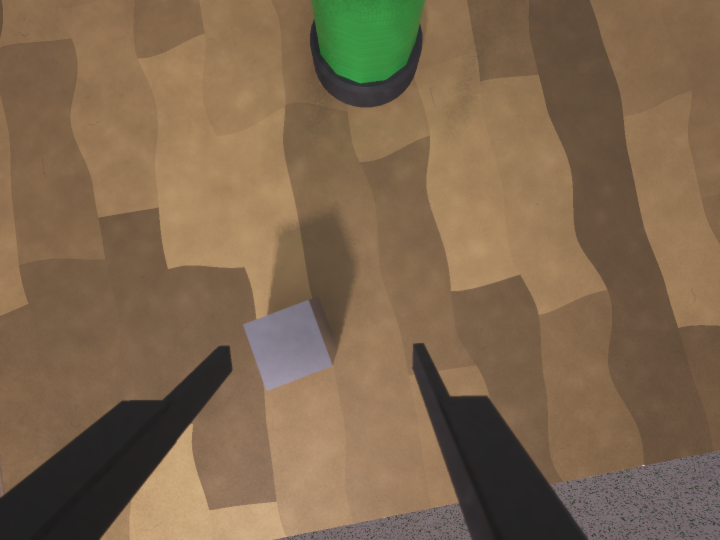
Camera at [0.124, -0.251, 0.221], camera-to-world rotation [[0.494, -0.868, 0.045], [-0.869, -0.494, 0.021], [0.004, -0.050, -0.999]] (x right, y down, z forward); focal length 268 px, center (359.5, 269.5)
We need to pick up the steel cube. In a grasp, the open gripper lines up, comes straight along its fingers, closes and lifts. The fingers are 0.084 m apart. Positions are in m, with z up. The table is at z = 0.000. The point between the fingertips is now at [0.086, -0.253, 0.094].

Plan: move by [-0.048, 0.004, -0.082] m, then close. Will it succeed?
No.

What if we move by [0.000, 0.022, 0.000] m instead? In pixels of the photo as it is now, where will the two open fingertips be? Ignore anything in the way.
[191, 334] and [372, 332]

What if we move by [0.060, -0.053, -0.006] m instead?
[392, 299] and [562, 297]

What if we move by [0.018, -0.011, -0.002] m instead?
[273, 335] and [450, 333]

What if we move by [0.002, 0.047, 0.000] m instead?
[146, 303] and [326, 301]

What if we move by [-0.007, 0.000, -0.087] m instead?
[279, 334] and [386, 333]

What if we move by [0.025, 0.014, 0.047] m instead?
[161, 302] and [444, 299]

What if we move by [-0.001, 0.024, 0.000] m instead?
[185, 333] and [365, 331]

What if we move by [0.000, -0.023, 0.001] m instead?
[273, 383] and [456, 380]
